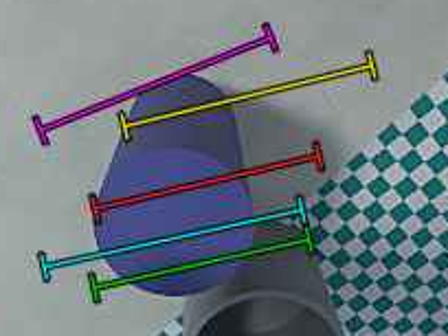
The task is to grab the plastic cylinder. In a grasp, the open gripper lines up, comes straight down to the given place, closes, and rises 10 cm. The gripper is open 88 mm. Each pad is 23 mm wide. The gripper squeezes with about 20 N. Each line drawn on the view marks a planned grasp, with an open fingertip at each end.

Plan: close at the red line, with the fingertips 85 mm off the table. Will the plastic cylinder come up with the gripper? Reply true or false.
true
